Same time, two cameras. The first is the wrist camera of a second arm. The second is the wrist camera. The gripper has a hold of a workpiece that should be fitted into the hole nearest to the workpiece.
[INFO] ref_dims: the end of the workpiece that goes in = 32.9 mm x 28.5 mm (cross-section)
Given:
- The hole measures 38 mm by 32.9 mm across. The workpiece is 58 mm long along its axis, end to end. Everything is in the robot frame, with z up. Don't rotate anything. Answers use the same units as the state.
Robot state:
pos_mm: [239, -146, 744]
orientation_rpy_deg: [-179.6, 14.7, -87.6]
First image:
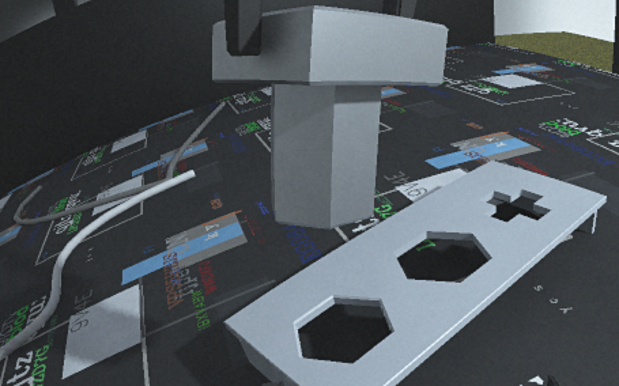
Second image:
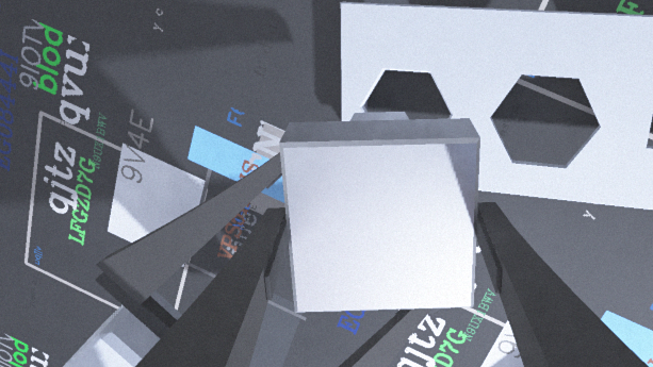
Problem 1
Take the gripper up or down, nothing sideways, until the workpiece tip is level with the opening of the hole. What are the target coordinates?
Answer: [239, -146, 697]

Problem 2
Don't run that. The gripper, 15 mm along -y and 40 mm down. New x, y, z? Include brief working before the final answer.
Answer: Now at [239, -146, 744]
Move by [0, -15, -40]
x: 239 + 0 = 239
y: -146 - 15 = -161
z: 744 - 40 = 704
So: [239, -161, 704]

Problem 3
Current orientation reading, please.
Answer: [-179.6, 14.7, -87.6]
